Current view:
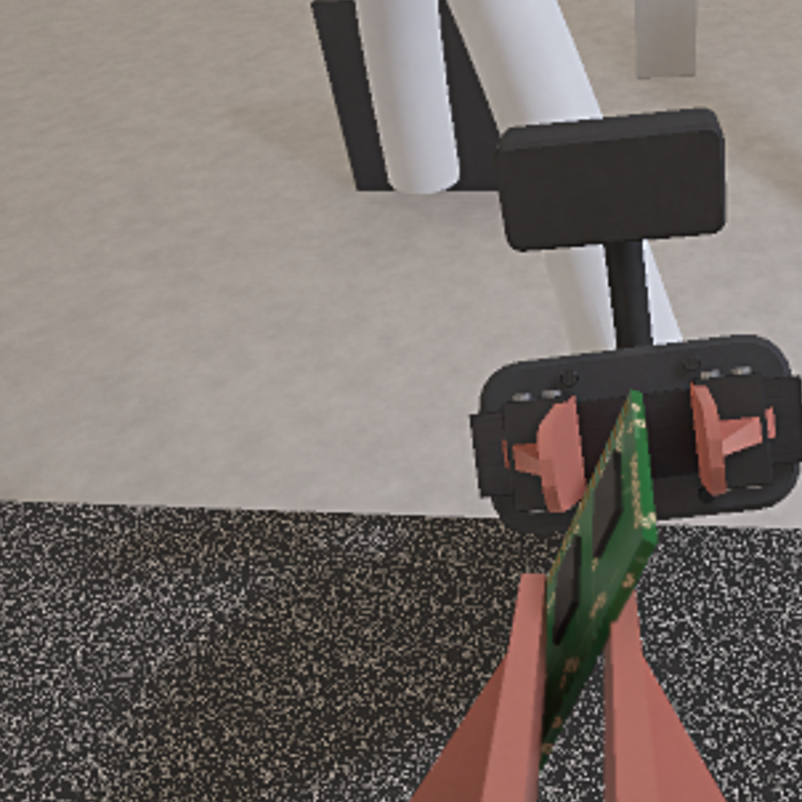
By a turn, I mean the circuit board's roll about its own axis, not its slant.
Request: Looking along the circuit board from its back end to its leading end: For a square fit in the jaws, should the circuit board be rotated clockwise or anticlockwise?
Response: Anticlockwise
